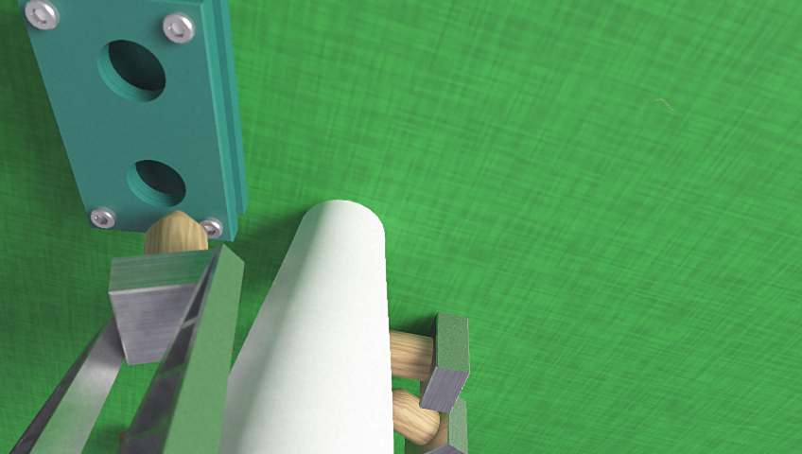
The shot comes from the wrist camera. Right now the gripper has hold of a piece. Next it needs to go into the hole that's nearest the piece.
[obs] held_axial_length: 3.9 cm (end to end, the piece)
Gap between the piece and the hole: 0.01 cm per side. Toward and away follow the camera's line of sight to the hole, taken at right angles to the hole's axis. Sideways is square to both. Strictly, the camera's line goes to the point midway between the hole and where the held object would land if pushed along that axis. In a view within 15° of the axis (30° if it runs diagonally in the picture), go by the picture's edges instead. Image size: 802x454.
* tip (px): x=176, y=218
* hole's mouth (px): x=156, y=184
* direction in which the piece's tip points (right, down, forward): [-0.27, -0.63, 0.73]
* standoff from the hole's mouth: 4 mm
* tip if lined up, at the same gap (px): x=151, y=192
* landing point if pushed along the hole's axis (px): x=181, y=209

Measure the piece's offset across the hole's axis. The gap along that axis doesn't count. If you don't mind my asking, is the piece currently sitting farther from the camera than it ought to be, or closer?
farther

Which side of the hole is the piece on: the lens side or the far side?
the far side
